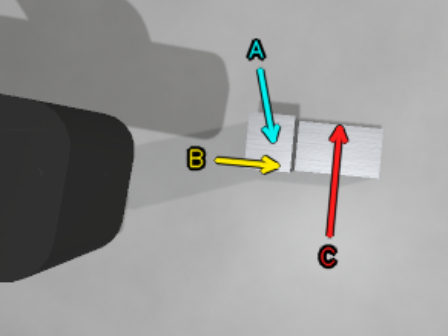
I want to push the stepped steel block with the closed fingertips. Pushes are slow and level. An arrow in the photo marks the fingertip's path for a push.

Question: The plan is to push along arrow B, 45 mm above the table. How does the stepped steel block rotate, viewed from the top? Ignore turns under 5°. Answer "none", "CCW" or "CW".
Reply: CCW
